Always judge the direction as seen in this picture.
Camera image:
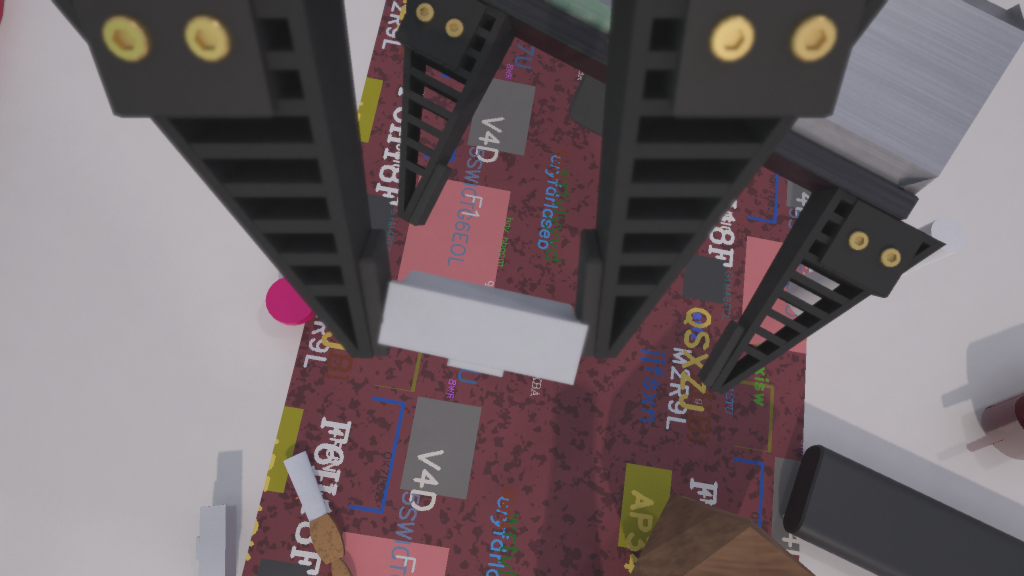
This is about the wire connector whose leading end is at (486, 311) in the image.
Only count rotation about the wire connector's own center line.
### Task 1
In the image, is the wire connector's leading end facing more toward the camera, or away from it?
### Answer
away
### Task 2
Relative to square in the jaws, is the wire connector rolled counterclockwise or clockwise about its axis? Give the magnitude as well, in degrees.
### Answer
clockwise, 13°
